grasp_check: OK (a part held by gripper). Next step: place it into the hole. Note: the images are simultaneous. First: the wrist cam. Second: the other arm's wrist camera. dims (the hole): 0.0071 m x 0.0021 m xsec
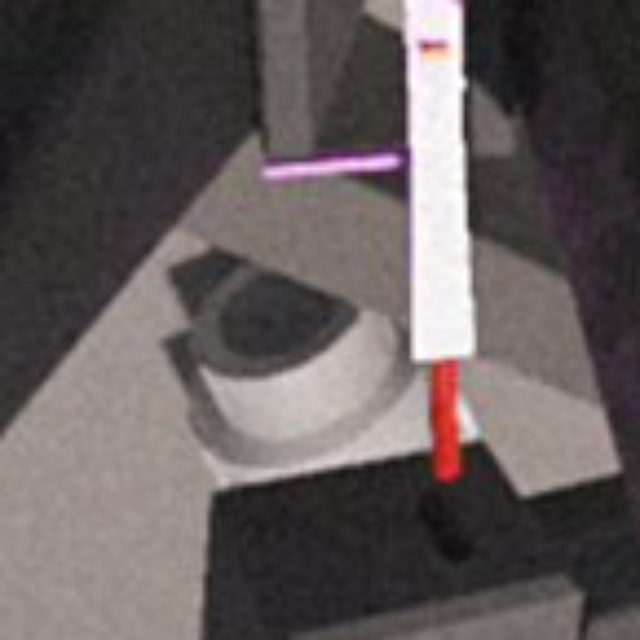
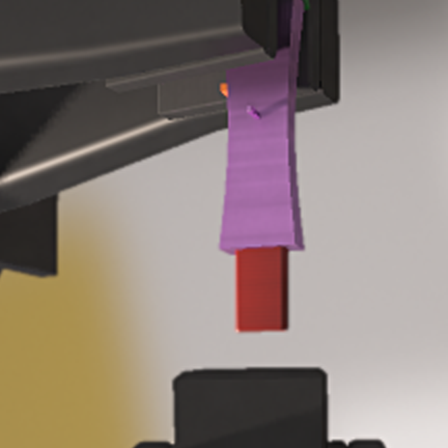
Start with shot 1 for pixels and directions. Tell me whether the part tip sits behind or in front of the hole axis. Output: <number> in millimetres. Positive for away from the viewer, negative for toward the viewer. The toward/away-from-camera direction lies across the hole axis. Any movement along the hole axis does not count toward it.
1.8

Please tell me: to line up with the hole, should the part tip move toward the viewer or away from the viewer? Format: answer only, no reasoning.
Toward

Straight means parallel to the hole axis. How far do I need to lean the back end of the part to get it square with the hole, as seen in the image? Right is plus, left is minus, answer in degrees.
6.3°

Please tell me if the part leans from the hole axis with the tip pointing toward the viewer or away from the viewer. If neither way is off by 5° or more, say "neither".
neither

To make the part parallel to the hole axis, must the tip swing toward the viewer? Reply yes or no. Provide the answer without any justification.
Yes

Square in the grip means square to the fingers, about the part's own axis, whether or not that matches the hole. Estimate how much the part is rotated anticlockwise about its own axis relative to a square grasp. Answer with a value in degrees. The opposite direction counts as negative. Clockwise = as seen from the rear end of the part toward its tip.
9.8

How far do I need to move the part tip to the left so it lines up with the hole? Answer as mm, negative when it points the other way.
-0.4

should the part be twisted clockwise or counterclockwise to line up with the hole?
counterclockwise

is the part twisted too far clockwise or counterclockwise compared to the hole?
clockwise

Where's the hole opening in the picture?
(442, 526)

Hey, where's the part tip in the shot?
(443, 445)

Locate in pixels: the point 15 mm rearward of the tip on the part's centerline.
(436, 232)

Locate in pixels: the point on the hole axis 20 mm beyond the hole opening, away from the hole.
(471, 234)

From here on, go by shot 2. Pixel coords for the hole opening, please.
(247, 369)

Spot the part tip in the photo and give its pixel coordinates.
(262, 331)

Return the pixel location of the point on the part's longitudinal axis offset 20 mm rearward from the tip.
(261, 161)

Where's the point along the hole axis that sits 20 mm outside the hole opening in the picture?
(243, 195)

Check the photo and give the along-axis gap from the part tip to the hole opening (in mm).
4.4

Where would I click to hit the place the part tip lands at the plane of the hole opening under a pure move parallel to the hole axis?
(262, 369)

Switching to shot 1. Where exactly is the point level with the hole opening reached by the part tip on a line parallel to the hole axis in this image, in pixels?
(437, 507)
